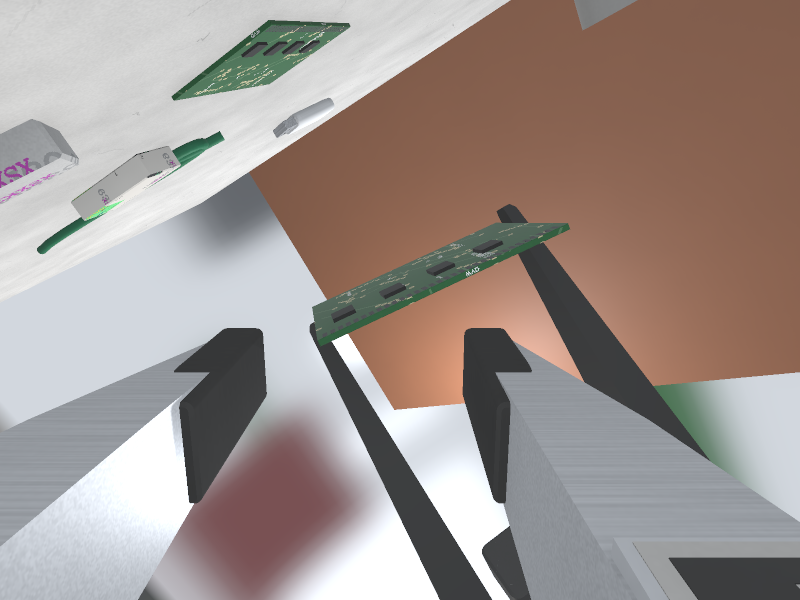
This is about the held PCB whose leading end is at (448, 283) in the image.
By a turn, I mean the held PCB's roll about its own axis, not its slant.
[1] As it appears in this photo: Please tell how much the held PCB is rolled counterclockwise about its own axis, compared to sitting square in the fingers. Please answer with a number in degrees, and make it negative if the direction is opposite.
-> -6
